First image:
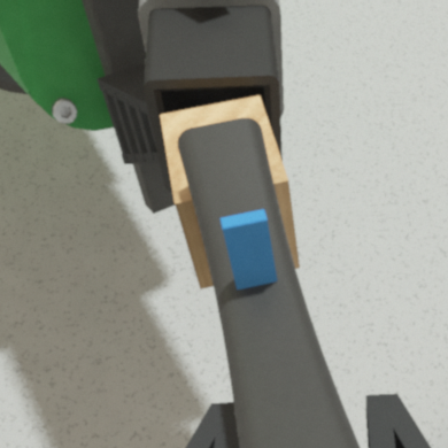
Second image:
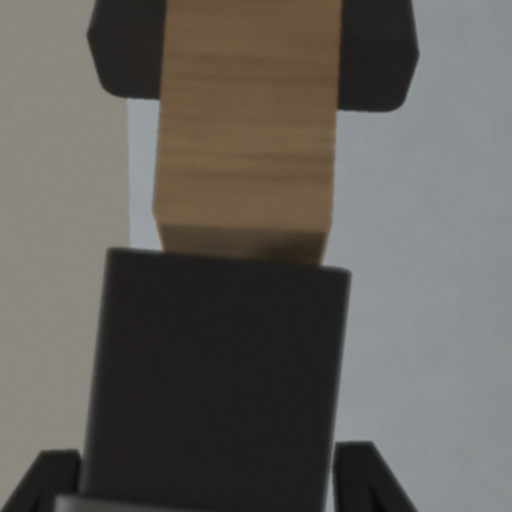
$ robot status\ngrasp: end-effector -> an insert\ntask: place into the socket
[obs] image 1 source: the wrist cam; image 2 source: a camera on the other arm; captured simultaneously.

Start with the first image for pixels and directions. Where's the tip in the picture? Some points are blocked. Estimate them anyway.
(219, 148)

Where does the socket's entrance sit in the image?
(218, 138)

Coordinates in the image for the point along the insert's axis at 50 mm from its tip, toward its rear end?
(287, 419)

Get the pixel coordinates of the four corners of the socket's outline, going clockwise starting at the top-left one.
(160, 94), (264, 90), (269, 176), (177, 181)

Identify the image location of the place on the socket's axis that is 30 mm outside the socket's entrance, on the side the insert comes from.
(223, 289)

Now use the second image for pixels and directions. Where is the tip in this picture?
(242, 263)

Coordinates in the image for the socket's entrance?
(238, 289)

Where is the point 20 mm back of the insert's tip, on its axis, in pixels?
(254, 47)

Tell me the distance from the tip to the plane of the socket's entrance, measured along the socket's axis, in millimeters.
2.3 mm

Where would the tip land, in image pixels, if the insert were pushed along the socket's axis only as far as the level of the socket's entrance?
(239, 289)

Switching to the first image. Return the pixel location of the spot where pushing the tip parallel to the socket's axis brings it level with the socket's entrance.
(219, 138)

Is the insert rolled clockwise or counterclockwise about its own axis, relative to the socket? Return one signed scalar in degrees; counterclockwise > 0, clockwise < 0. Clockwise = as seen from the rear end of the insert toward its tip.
5

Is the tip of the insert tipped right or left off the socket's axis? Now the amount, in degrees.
left, 7°

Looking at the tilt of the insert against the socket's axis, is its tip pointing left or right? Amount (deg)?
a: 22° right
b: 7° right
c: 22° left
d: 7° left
d

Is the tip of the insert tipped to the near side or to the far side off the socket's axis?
far side

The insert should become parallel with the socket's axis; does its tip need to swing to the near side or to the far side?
near side
